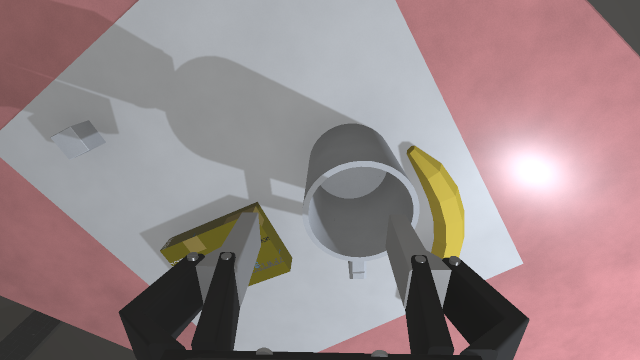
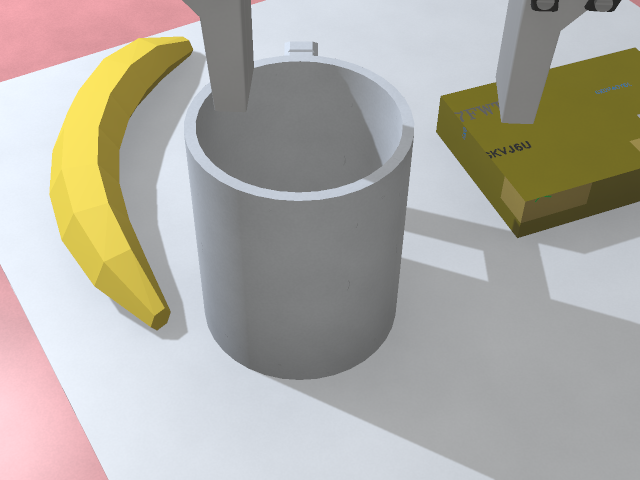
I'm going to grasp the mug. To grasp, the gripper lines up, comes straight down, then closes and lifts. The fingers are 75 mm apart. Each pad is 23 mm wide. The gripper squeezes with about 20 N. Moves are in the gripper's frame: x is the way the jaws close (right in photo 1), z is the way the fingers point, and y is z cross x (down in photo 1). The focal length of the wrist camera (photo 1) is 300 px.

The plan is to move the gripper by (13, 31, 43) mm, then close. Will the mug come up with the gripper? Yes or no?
Yes

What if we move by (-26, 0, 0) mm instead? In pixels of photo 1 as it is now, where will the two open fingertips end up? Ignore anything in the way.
(215, 228) and (342, 230)

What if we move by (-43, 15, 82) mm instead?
(230, 189) and (317, 190)
